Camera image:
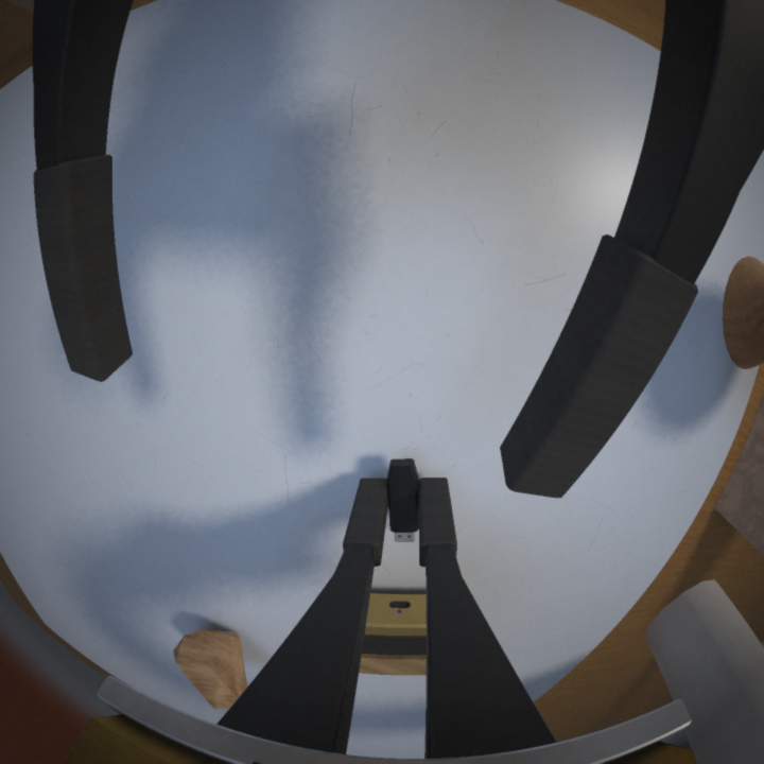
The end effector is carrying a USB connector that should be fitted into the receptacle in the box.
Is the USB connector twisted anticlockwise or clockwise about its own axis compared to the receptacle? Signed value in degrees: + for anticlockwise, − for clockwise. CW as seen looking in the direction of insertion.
0

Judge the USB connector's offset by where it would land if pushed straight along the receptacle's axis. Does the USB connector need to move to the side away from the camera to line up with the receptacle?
Yes

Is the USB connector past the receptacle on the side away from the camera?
No

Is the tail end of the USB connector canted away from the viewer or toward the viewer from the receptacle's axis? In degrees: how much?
Toward, 1°

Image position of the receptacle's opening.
(400,604)

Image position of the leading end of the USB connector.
(404,540)

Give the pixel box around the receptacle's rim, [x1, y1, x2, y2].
[390, 602, 409, 607]

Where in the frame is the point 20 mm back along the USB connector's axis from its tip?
(403,500)

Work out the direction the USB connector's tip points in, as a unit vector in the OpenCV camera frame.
[0.06, 0.96, 0.29]

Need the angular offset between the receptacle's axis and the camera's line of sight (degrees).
37°

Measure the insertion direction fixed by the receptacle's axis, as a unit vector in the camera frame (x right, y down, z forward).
[0.05, 0.96, 0.27]

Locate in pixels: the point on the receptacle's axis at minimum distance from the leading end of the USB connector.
(397,537)

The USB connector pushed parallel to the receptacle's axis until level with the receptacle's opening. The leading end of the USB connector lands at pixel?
(405,607)
